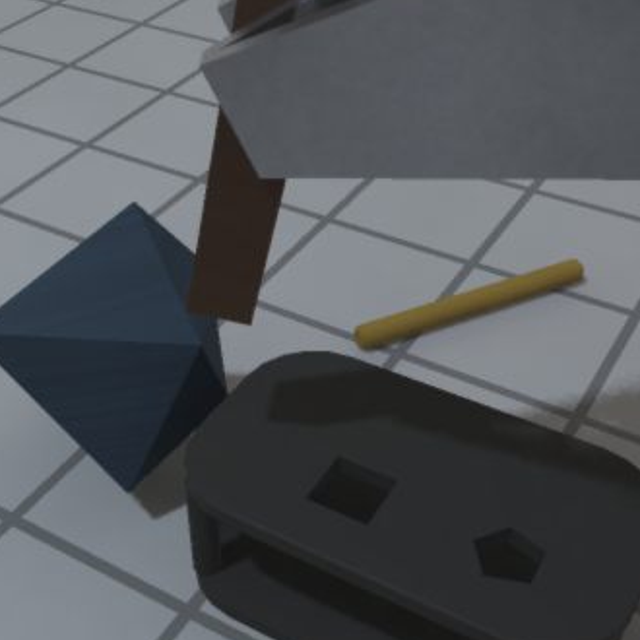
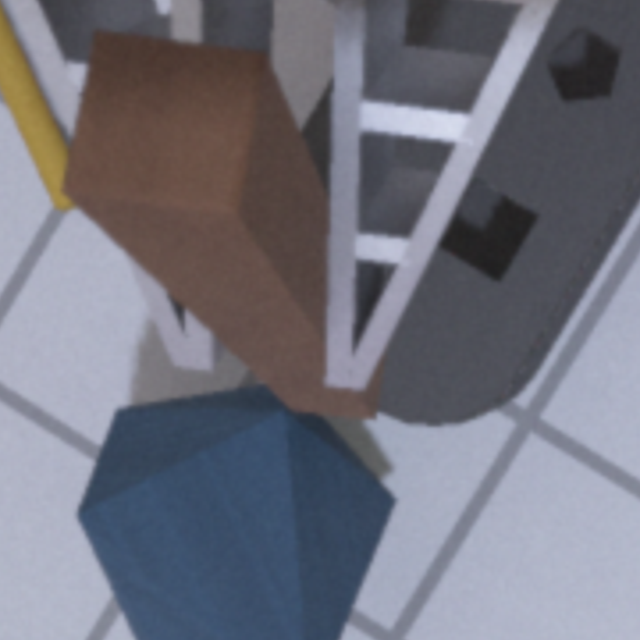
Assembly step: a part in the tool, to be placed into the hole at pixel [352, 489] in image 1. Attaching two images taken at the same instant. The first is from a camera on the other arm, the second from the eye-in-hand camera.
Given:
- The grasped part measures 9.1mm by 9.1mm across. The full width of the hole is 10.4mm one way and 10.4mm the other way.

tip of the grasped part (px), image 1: (223, 298)
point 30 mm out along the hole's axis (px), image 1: (364, 330)
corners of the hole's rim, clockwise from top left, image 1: (338, 456), (398, 480), (367, 525), (305, 498)
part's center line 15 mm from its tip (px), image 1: (240, 213)
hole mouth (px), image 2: (486, 229)
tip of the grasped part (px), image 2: (341, 375)
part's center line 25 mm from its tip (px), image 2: (307, 326)
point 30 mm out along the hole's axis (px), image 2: (447, 201)
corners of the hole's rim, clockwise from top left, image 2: (472, 175), (539, 215), (499, 283), (432, 243)
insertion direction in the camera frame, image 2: [0.07, 0.00, 1.00]
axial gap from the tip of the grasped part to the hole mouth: 26.3 mm
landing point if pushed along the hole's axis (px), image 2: (391, 372)
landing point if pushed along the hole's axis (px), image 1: (230, 432)

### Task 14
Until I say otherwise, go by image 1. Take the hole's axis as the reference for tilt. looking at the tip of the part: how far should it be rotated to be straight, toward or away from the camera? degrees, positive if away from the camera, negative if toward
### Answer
-7°

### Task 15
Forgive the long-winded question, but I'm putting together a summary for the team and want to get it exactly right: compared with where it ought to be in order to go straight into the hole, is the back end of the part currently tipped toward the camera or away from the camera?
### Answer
Toward

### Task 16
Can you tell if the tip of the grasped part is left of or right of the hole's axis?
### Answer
left

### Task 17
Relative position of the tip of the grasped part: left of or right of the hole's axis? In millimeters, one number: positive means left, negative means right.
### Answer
19.0

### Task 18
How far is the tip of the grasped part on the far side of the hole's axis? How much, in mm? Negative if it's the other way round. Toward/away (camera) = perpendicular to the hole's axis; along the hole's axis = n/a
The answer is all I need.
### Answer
12.1

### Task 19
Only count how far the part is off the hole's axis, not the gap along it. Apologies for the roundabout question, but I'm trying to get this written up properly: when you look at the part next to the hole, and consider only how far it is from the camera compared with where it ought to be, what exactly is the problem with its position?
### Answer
It's too far from the camera

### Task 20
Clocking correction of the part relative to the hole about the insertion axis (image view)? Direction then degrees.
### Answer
CW 24 deg

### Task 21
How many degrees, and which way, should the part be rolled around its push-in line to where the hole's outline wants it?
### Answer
24° clockwise.

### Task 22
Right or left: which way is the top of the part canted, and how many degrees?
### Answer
Right, 11 degrees

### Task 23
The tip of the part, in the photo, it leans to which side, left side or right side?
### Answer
left

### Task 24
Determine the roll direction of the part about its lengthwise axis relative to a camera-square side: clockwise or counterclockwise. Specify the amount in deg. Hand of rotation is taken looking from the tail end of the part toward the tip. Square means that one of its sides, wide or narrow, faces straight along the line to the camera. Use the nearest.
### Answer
1° clockwise

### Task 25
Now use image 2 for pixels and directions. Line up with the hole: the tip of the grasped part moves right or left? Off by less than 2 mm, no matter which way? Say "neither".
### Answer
right

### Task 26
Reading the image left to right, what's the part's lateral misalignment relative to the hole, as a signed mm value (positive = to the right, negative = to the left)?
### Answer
-12.5 mm

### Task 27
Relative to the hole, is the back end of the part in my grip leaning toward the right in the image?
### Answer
Yes

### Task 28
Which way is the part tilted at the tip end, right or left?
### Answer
Left
